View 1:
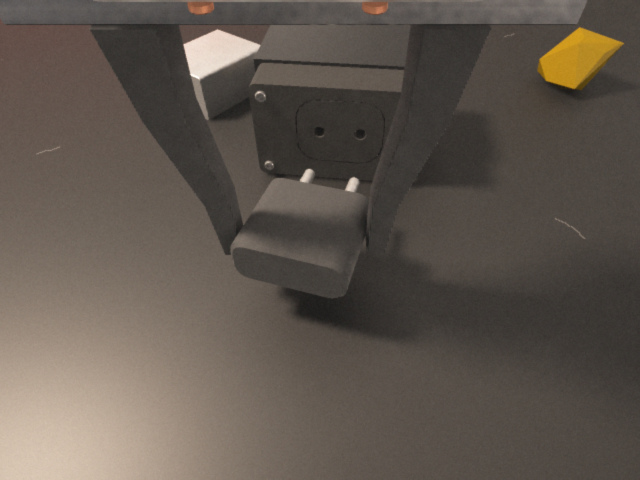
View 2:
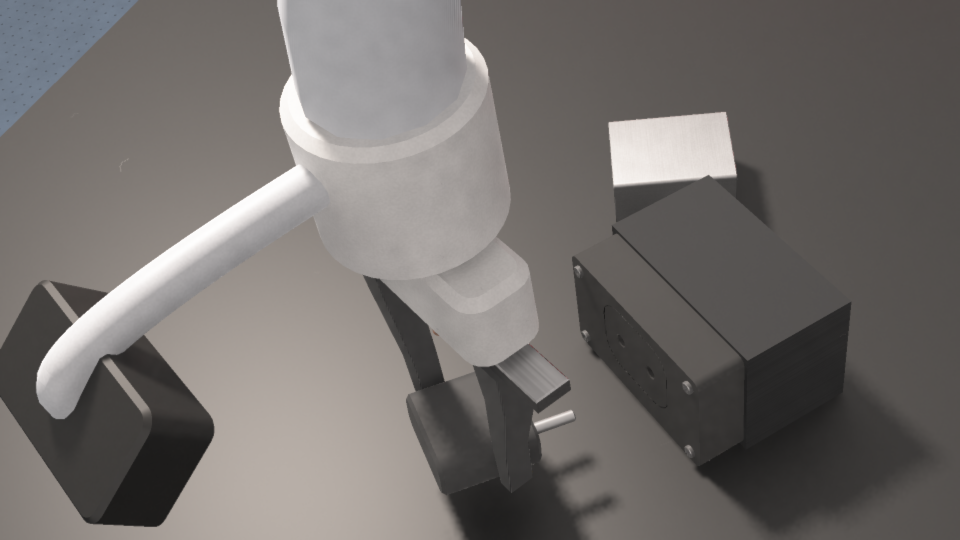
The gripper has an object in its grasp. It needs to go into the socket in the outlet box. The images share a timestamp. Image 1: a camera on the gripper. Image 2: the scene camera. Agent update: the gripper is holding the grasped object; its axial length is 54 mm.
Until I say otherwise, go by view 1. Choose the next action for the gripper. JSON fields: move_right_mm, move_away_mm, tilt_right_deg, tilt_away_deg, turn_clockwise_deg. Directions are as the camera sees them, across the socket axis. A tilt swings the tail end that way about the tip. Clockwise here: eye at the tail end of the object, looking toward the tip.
{"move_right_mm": -0.1, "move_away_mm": 0.0, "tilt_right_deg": 10, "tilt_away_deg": 1, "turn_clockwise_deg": 0}
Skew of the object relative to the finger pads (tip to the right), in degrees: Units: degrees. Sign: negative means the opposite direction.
17
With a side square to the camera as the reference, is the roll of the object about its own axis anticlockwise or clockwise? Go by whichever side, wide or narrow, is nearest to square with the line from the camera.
Anticlockwise
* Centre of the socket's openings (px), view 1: (339, 133)
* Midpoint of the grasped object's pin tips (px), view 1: (332, 177)
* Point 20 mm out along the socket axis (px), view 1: (335, 159)
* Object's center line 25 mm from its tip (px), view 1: (313, 215)
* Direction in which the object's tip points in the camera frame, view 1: [0.29, -0.69, 0.66]
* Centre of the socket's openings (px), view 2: (635, 356)
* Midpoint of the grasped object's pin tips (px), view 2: (563, 396)
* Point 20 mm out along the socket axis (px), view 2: (590, 381)
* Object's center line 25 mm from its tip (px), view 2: (500, 418)
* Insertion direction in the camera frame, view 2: [0.85, -0.44, 0.28]
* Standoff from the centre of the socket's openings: 32 mm
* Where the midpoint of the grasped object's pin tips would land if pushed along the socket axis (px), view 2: (635, 356)
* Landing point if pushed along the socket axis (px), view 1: (339, 133)
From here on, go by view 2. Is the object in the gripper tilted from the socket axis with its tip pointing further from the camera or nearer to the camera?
Nearer
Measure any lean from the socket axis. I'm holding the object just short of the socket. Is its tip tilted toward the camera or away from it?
Toward the camera.
